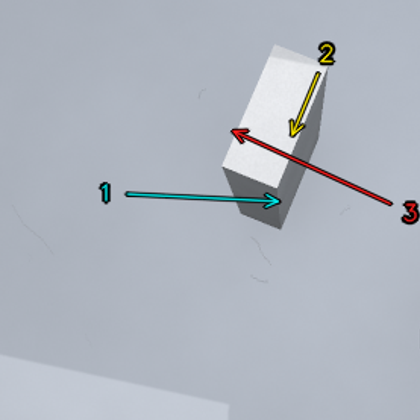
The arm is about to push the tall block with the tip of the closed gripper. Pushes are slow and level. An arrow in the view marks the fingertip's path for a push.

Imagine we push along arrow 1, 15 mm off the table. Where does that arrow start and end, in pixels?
From (127, 194) to (277, 201)

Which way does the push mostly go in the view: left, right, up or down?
right

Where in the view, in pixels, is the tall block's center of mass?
(278, 150)

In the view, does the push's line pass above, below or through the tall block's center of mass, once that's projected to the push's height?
Below it

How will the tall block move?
It slides, and turns counterclockwise by about 45° (seen from above).
